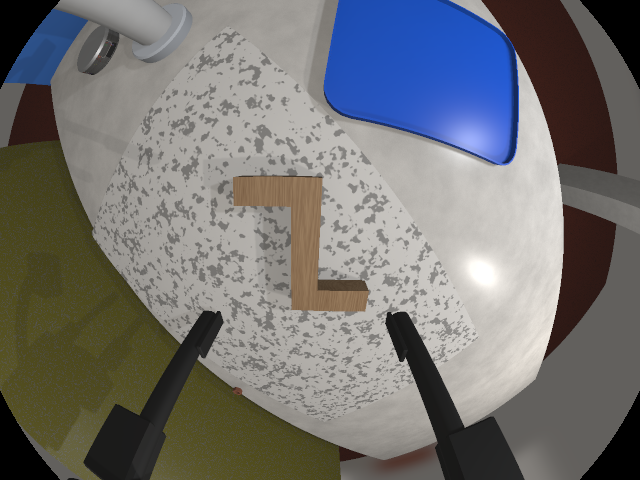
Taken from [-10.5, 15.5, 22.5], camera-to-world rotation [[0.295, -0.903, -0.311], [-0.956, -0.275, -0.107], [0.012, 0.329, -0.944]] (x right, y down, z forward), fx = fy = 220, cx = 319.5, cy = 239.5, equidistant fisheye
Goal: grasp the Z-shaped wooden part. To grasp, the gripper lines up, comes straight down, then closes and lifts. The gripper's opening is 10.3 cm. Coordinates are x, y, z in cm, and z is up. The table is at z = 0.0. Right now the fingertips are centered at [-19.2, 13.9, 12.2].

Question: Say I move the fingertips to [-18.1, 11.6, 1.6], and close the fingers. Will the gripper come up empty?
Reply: No

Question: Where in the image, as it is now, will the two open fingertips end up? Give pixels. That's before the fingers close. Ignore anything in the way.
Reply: [282, 250] and [380, 249]

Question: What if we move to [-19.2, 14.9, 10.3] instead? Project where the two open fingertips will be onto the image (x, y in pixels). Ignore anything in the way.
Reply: [218, 295] and [365, 297]
